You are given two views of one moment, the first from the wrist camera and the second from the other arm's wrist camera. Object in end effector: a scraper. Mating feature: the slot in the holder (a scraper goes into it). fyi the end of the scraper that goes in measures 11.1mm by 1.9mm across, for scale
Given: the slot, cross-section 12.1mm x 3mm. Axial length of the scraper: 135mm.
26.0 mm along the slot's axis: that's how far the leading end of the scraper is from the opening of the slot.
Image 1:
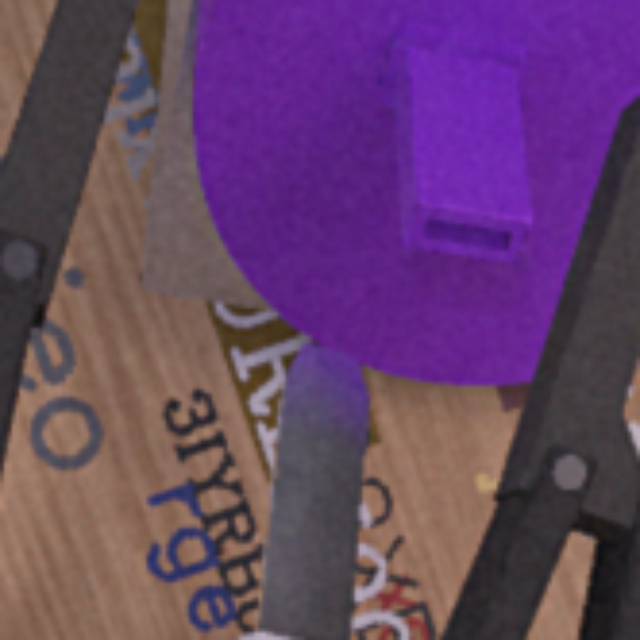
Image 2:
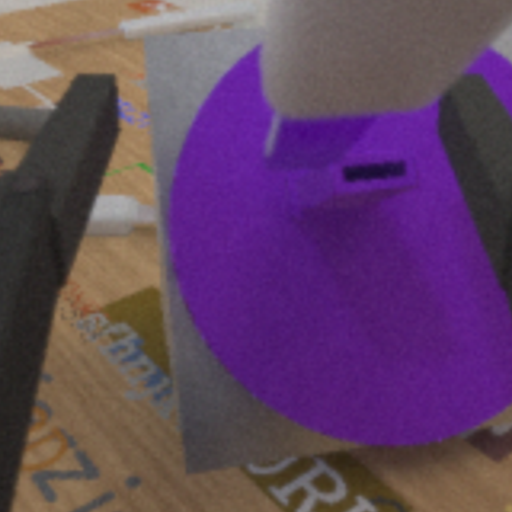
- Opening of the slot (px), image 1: [467, 234]
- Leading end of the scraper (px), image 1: [329, 352]
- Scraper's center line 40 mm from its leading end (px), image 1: [308, 576]
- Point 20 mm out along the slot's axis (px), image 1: [476, 337]
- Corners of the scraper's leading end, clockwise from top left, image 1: [304, 342], [356, 356], [354, 362], [302, 348]
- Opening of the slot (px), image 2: [374, 171]
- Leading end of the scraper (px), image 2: [297, 167]
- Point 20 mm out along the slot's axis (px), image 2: [408, 154]
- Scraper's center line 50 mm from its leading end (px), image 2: [343, 81]
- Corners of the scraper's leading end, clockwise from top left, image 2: [274, 165], [319, 162], [320, 168], [274, 172]
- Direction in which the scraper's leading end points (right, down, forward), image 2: [-0.04, 0.24, 0.97]
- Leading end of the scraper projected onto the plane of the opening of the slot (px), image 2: [270, 187]
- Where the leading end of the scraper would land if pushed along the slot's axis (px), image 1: [324, 216]
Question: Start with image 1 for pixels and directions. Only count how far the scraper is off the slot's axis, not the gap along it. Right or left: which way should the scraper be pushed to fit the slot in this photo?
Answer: It should be pushed to the right.
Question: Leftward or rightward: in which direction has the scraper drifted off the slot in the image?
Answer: Leftward
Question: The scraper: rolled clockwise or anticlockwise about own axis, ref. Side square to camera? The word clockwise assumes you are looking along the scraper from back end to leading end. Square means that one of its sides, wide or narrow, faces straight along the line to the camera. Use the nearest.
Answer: Clockwise
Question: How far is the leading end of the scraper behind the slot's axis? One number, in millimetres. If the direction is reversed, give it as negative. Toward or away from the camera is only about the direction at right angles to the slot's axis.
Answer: -5.5
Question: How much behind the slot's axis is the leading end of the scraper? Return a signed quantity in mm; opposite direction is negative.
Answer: -5.5
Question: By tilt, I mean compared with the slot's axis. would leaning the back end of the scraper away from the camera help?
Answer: yes
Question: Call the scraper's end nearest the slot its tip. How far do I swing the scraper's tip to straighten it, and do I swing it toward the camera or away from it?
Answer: 4°, toward the camera
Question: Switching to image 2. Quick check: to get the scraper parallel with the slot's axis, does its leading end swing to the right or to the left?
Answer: Left
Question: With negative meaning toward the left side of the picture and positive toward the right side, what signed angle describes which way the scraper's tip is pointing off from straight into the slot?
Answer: +6°
